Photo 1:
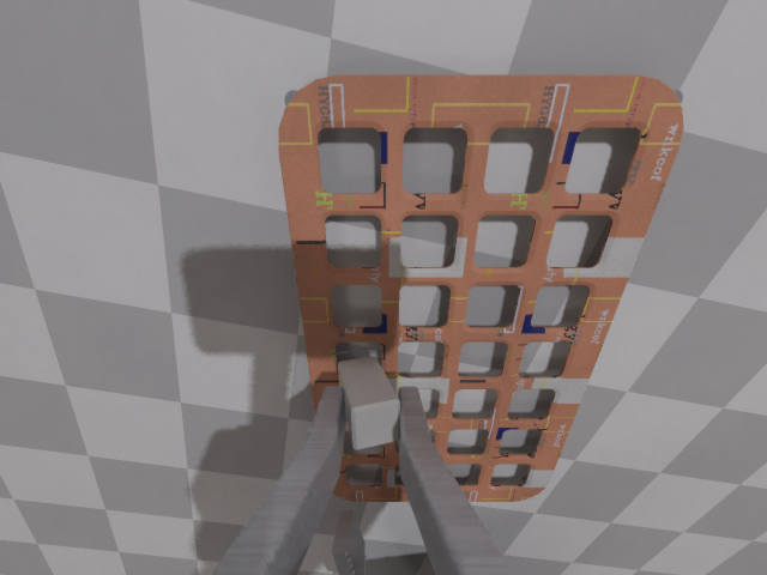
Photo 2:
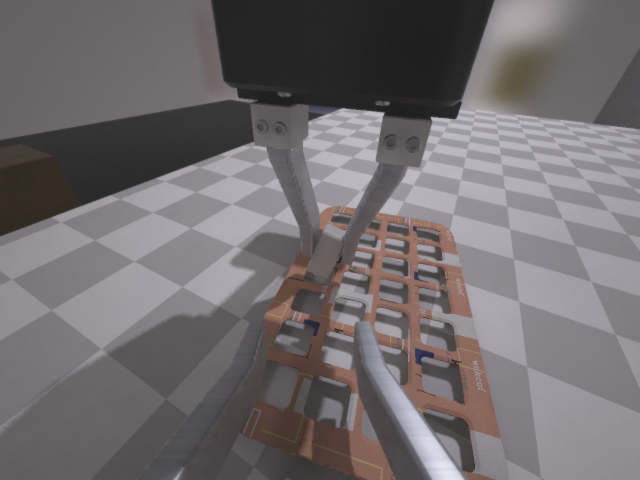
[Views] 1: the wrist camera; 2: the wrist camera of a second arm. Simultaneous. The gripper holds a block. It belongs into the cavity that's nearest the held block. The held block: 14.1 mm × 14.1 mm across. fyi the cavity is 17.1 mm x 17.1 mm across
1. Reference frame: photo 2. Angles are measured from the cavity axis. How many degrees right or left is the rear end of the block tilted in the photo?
18° right.

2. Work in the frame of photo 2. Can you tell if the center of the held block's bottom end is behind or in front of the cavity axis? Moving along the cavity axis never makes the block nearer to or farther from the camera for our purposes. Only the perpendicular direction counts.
In front

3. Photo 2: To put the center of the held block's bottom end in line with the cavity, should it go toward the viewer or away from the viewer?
Away

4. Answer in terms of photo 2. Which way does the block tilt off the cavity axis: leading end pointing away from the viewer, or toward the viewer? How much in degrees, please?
Toward, 8°

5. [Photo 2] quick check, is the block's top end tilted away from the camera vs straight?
yes

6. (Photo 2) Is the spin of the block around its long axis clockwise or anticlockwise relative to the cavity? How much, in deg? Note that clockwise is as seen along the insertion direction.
0°
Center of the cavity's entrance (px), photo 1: (358,361)
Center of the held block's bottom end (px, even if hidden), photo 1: (357,374)
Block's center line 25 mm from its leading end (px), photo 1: (374,418)
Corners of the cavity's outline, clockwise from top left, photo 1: (334,343), (381,343), (381,379), (337,379)
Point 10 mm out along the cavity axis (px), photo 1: (356,381)
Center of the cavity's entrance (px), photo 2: (319,273)
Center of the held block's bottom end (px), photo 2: (318,270)
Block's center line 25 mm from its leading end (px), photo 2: (334,236)
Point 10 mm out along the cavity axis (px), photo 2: (320,261)
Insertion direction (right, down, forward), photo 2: [-0.04, 0.80, 0.60]
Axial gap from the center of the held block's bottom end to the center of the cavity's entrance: 4.5 mm
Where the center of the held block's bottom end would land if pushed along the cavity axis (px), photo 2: (318,275)
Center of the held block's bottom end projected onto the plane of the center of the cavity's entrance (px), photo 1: (358,366)
